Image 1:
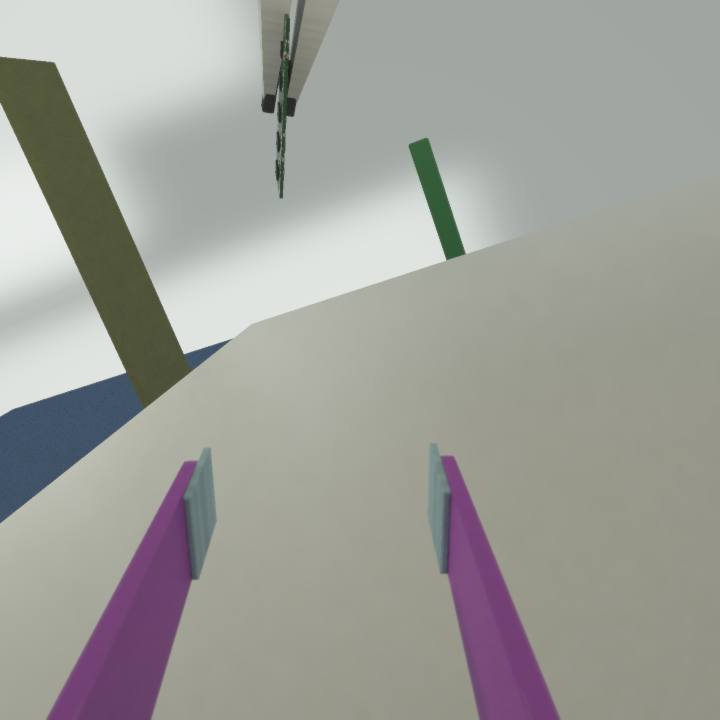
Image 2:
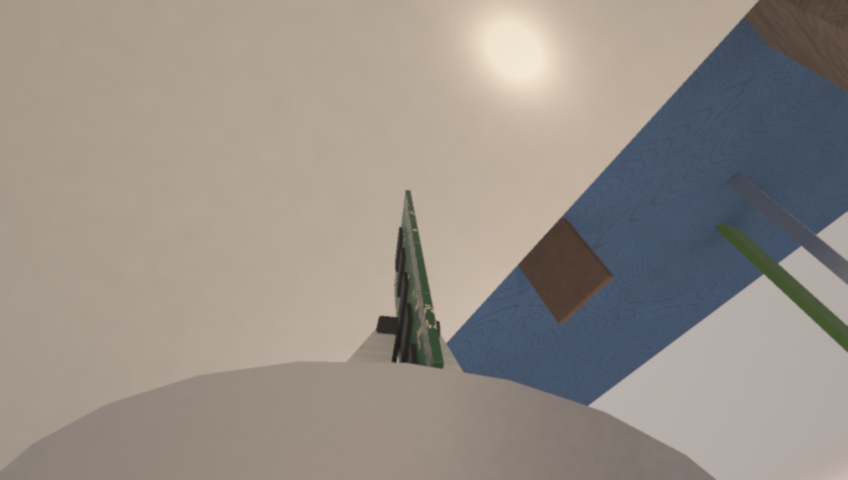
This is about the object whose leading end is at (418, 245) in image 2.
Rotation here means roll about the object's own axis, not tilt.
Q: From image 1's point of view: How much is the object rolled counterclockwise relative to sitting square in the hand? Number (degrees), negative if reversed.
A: +6.3
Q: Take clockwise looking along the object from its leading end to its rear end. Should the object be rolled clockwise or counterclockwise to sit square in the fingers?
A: Clockwise
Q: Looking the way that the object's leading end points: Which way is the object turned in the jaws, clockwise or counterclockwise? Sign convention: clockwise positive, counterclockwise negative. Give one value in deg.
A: +6.3
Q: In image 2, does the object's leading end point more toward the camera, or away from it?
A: Toward
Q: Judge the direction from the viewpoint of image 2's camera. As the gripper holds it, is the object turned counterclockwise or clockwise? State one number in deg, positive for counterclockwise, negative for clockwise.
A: +6.3
